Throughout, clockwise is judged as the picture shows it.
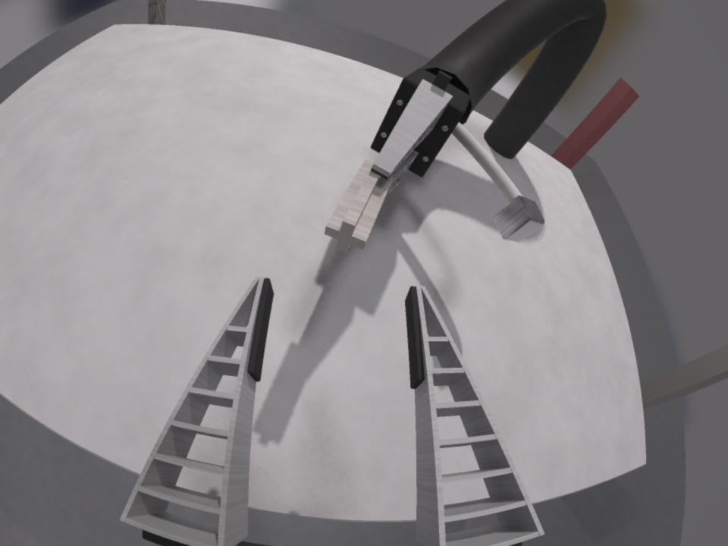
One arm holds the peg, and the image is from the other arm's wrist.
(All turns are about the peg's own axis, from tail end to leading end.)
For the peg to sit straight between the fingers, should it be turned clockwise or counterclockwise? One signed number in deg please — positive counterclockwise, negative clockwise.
-7.0
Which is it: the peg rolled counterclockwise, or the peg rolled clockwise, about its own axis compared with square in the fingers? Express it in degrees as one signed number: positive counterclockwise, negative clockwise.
7.0
